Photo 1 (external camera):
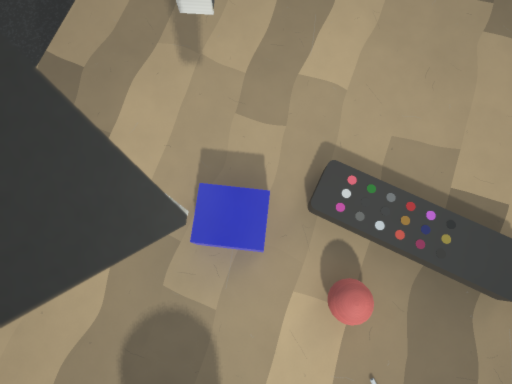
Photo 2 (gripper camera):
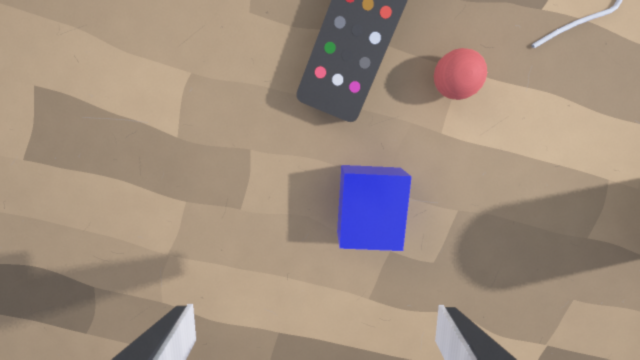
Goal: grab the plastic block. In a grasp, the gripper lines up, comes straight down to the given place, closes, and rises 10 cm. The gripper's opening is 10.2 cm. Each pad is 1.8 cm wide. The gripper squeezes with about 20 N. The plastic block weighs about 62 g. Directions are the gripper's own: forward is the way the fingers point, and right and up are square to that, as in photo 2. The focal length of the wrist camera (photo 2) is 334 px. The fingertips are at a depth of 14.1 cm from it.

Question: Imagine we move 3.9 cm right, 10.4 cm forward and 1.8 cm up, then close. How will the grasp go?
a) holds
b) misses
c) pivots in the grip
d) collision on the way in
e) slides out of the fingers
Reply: a
